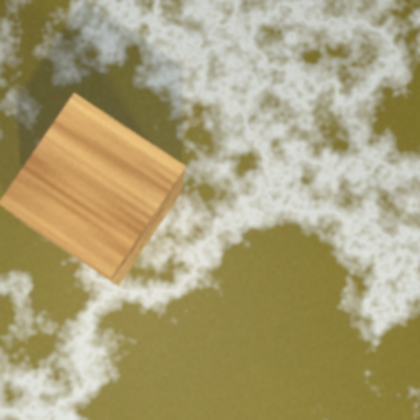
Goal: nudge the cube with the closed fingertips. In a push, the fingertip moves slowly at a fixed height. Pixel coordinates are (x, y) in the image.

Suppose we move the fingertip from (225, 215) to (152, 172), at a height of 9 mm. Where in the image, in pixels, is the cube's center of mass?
(98, 198)

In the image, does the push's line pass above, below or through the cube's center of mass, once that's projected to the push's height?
Above it

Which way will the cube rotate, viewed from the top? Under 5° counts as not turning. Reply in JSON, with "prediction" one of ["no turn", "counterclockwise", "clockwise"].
{"prediction": "counterclockwise"}
